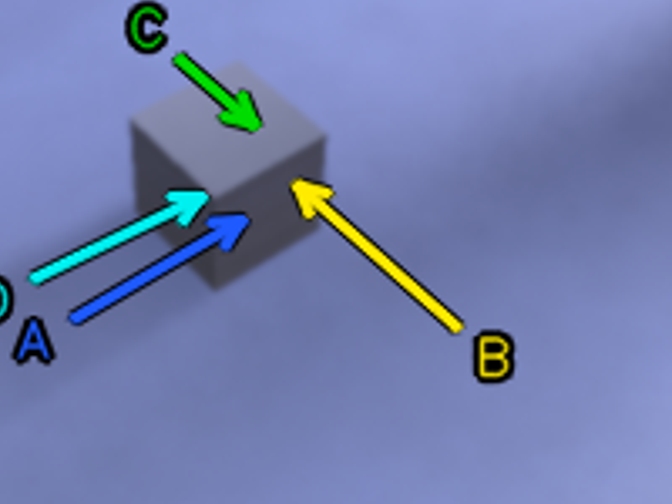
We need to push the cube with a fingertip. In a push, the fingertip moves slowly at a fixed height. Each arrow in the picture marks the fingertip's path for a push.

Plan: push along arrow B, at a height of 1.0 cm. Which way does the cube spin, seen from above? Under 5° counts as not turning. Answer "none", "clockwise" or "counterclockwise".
counterclockwise
